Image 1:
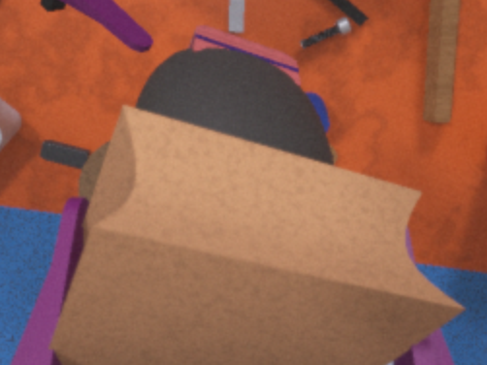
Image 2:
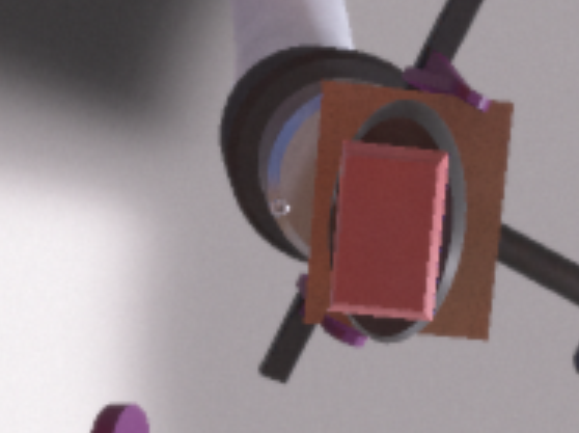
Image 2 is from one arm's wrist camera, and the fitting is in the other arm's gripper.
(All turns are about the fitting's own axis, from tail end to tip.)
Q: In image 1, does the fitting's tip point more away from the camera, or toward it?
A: away
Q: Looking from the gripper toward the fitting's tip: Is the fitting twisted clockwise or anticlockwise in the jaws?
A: clockwise
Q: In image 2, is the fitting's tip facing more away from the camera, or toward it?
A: toward
